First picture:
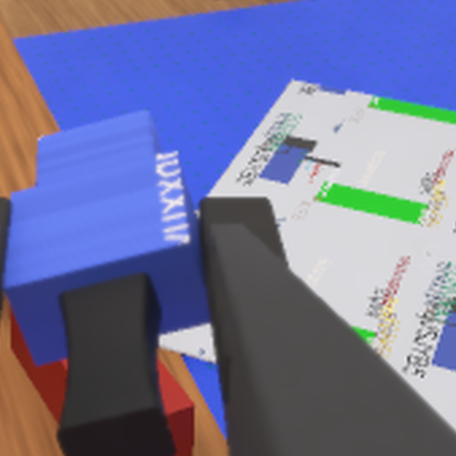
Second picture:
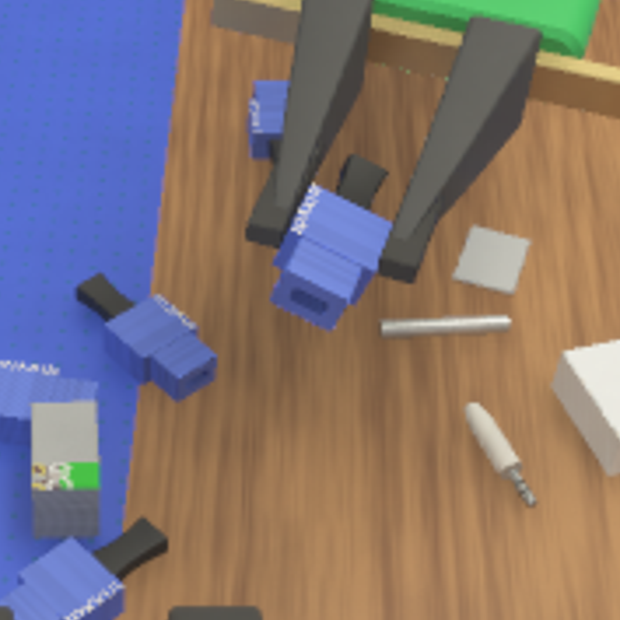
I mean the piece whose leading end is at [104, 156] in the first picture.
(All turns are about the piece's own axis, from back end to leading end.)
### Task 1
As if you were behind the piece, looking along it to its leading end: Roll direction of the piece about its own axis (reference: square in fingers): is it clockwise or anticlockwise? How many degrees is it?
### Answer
16.4° anticlockwise

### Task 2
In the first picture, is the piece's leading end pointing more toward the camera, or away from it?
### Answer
away

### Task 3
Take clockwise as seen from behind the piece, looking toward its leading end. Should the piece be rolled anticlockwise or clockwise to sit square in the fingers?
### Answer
clockwise
